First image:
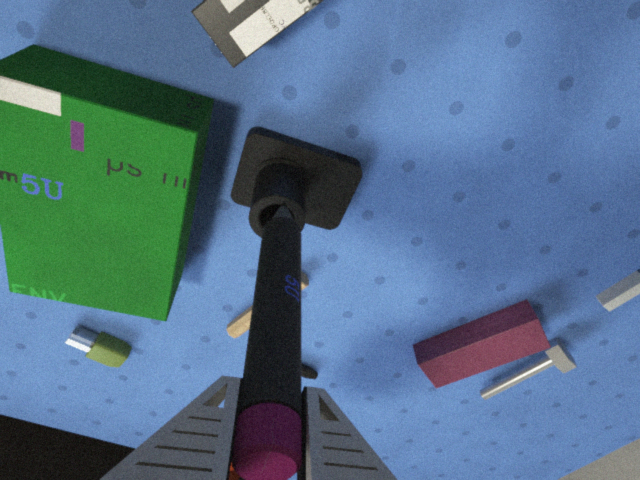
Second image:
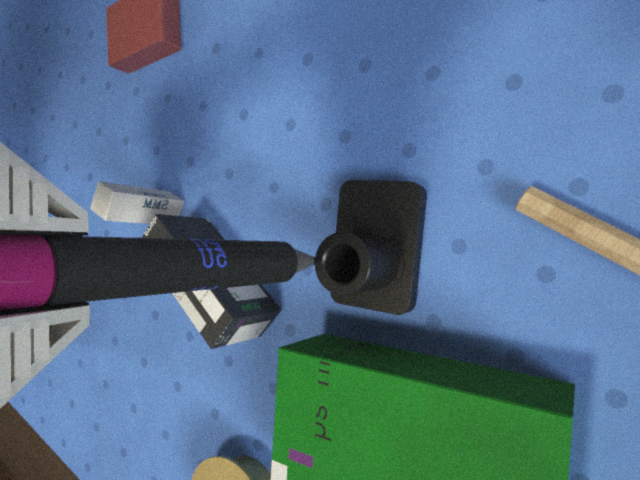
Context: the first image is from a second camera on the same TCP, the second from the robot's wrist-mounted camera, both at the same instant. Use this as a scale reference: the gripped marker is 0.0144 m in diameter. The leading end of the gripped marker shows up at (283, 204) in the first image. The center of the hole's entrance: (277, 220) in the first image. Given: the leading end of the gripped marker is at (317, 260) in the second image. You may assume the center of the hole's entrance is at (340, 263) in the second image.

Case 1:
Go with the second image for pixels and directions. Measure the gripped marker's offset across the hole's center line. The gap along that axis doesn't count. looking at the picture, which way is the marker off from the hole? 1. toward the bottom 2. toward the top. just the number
2
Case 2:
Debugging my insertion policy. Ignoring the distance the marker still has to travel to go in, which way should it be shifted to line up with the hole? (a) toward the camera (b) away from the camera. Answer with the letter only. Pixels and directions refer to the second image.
a
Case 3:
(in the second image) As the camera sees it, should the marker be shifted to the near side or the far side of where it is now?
the near side
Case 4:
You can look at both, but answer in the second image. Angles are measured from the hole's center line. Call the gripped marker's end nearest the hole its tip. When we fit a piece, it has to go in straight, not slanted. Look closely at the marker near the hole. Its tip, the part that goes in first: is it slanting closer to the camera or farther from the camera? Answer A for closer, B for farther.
A
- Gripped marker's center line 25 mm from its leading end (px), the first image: (281, 237)
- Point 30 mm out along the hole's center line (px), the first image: (273, 265)
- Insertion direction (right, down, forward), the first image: [-0.03, -0.61, 0.79]
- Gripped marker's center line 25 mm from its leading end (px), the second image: (277, 261)
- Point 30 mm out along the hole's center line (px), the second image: (296, 265)
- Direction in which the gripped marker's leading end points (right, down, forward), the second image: [0.57, 0.01, 0.82]
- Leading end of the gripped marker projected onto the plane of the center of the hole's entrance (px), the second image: (319, 260)
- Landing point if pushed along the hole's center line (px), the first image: (283, 202)
